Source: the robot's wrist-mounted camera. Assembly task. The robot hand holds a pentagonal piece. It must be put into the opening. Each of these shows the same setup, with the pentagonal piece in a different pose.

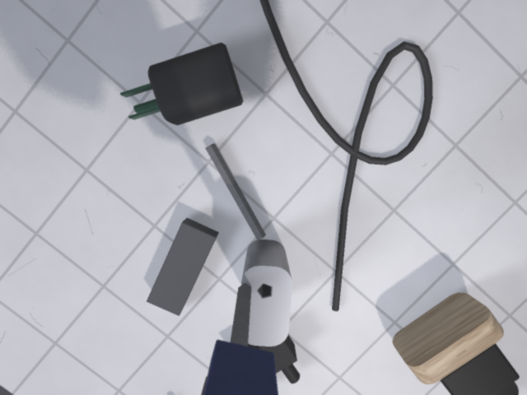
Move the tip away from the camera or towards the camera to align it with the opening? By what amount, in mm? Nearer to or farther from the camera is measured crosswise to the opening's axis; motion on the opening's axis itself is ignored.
Away, 0.5 mm
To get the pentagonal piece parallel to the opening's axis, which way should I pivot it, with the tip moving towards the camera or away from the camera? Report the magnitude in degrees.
Away, 4.8°

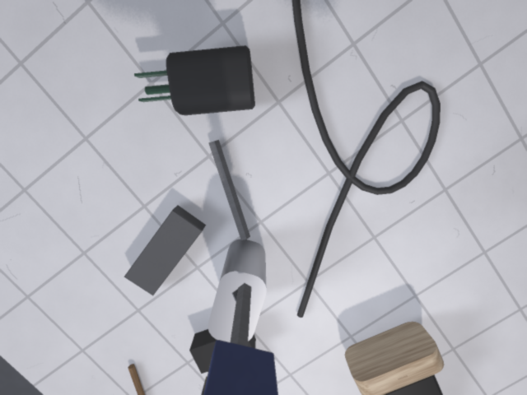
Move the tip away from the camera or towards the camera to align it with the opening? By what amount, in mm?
Away, 8.3 mm
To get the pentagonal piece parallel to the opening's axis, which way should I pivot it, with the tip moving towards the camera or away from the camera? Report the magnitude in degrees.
0.0°
